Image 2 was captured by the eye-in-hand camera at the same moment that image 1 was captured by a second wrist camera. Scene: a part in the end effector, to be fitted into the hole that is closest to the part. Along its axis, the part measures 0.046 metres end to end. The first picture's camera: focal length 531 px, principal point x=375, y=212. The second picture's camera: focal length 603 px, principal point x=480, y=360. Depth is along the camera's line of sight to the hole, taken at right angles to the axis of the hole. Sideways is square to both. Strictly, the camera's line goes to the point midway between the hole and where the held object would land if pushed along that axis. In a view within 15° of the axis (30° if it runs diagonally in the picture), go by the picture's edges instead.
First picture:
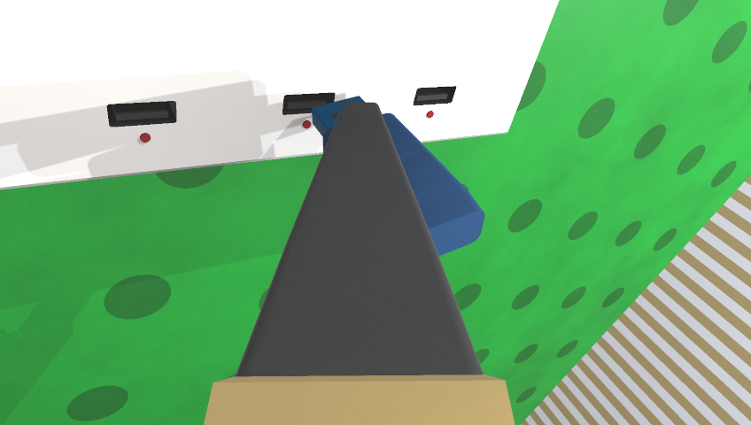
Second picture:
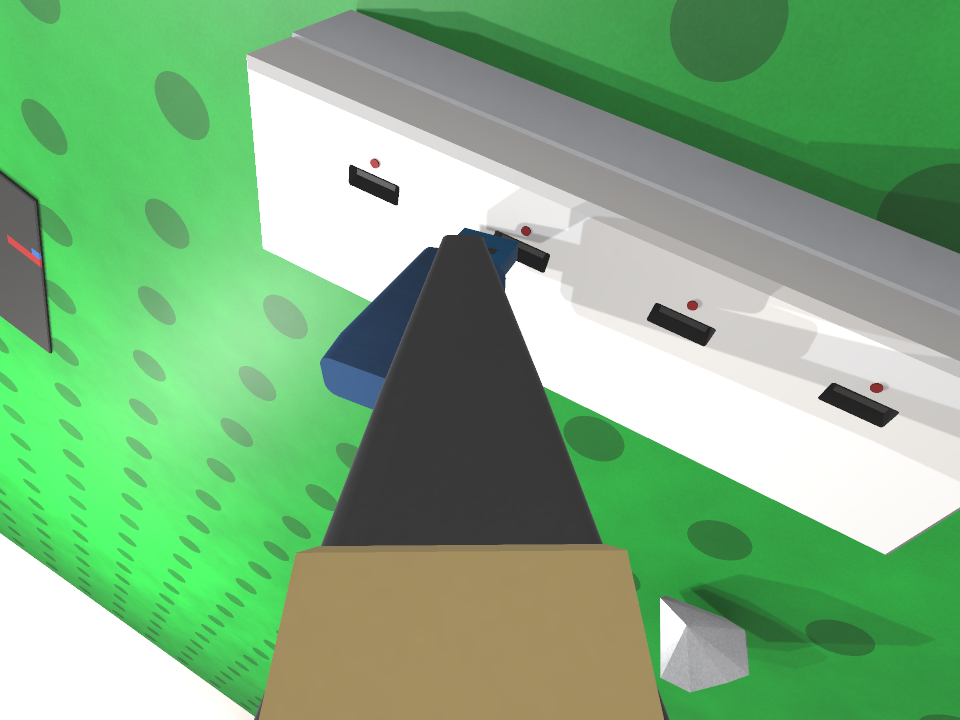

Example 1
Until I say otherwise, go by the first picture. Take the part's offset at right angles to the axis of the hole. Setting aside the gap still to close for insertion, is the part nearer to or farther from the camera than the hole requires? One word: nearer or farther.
farther
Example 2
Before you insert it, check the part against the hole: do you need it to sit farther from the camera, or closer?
Closer
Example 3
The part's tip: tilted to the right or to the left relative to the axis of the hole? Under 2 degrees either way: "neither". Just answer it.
neither
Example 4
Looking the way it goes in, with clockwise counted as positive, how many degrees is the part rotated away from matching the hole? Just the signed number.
-11
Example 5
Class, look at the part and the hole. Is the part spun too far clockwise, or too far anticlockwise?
anticlockwise
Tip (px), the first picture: x=335, y=109
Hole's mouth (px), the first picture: x=309, y=103
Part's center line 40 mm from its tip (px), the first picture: x=427, y=216
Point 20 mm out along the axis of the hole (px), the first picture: x=346, y=150
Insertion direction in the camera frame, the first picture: [-0.46, -0.61, 0.64]
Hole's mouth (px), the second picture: x=519, y=251
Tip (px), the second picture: x=490, y=243
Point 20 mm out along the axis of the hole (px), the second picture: x=478, y=305
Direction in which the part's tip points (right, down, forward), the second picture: [0.42, -0.61, 0.67]
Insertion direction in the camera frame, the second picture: [0.42, -0.61, 0.67]
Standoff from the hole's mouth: 2.3 mm
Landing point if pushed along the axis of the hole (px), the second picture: x=495, y=238
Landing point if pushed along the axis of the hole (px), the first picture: x=331, y=104
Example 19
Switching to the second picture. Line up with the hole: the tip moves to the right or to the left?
Right
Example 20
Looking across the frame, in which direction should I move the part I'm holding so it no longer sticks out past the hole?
To the right.
